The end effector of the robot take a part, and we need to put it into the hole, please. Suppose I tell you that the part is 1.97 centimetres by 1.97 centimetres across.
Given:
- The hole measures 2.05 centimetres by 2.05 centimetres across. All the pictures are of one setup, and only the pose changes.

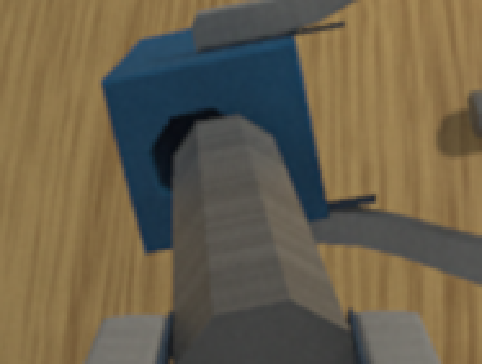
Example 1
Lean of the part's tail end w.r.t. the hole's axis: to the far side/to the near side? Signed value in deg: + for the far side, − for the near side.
3
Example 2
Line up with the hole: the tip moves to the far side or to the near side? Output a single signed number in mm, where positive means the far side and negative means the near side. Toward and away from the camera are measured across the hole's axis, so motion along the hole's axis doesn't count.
0.6
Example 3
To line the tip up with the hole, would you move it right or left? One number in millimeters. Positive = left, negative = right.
4.9

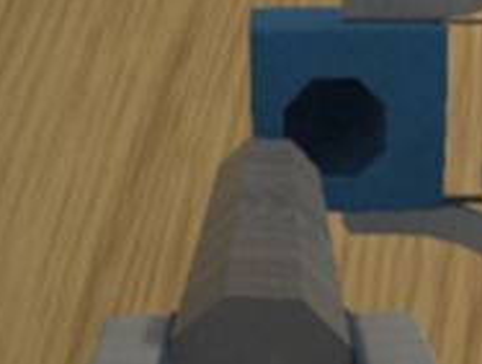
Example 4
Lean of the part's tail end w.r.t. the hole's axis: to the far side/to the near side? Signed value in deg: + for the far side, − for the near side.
0
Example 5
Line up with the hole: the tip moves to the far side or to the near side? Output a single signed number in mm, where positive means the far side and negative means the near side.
-7.7
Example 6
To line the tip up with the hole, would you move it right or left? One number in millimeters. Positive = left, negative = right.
-15.6
